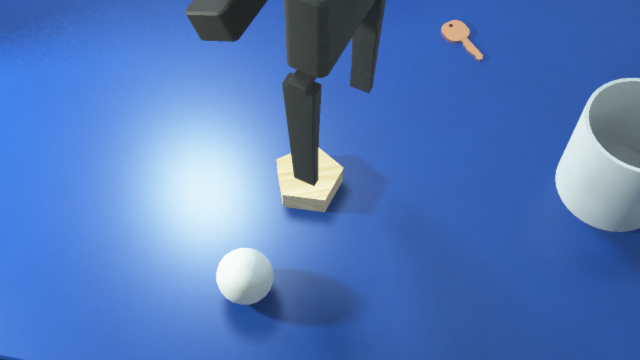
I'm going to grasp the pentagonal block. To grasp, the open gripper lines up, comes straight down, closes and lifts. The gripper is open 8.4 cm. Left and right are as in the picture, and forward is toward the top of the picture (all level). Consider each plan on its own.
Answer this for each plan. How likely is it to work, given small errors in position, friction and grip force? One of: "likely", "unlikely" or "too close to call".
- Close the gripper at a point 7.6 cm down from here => likely
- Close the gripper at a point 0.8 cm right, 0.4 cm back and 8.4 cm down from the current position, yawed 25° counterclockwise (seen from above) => unlikely
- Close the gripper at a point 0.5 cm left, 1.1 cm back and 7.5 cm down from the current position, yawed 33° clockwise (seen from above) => unlikely
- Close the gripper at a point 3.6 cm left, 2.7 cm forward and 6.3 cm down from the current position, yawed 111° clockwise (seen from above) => unlikely
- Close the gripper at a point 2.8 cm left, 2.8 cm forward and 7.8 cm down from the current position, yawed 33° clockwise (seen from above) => likely
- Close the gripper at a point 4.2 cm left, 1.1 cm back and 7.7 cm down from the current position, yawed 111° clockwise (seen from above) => unlikely
